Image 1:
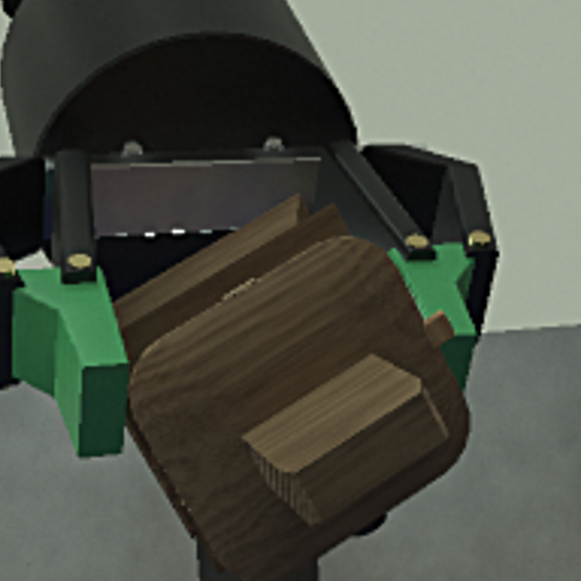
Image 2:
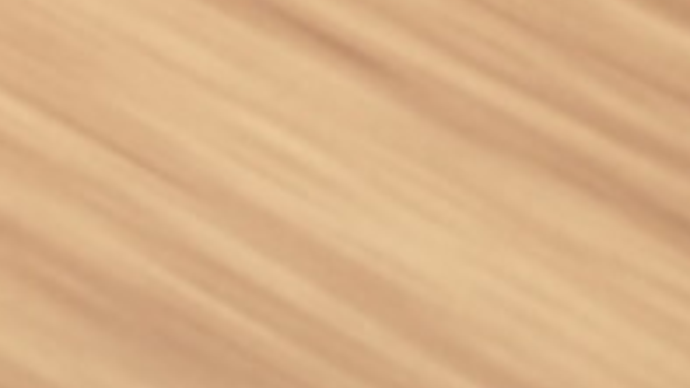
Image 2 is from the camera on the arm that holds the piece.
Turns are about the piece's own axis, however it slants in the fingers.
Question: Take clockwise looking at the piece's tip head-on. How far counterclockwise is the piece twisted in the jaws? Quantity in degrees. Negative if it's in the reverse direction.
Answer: 27
